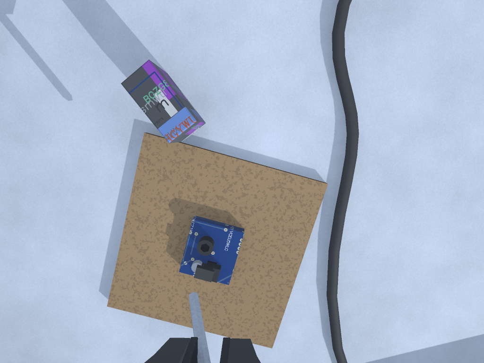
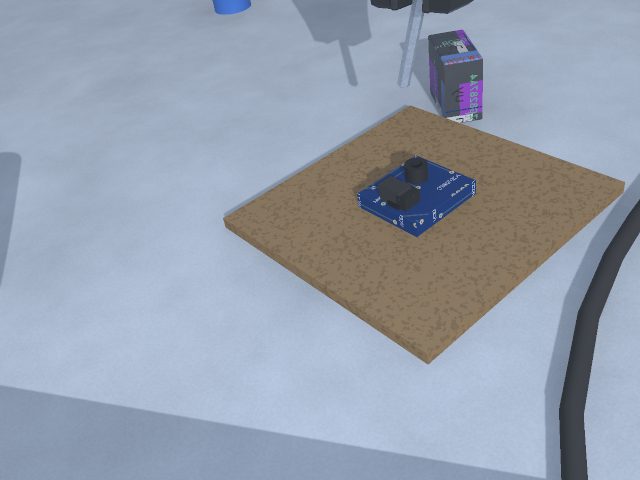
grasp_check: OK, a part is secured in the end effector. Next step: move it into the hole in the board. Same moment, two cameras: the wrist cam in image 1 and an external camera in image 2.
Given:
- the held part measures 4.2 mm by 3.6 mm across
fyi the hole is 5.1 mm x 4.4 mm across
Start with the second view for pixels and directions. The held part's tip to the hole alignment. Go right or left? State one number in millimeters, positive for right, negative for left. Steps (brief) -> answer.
Tip at (403, 84), hole at (415, 163)
Gap along the axis ≈ 34.4 mm
Pushed straight in, it lands at (409, 172)
Its miss has a component of 7.2 px left
Scale that way ≈ 2.77 px/mm
Offset = 7.2 / 2.77 = 2.6 mm
=> 2.6
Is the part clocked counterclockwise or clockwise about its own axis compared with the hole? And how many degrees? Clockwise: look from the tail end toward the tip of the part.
Hard to tell from this view: somewhere between 0° and 31° counterclockwise. A closer look or another angle would help.
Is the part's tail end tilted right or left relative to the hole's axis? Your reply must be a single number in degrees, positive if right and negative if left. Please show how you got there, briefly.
Tip at (403, 84)
20 mm back along its center line: (413, 32)
If it were straight, that would be at (399, 26)
The difference has a component of 13.8 px right
At about 3.28 px/mm, that's 13.8 / 3.28 = 4.2 mm
Its tail end leans asin(4.2 / 20) = 12° that way, so its tip points left
=> 12
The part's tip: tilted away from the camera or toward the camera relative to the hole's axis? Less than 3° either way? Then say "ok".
Away
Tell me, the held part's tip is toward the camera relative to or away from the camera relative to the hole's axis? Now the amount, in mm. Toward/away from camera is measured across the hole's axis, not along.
5.0 mm toward
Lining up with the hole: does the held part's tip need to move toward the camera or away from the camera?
Away
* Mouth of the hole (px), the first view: (205, 247)
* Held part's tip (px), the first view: (193, 296)
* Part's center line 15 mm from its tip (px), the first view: (197, 322)
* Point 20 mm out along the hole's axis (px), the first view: (198, 266)
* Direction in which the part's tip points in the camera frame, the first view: [-0.27, -0.23, 0.93]
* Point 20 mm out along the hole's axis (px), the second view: (412, 115)
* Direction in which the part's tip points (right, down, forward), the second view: [-0.06, 0.63, 0.78]
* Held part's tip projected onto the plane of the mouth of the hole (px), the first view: (205, 257)
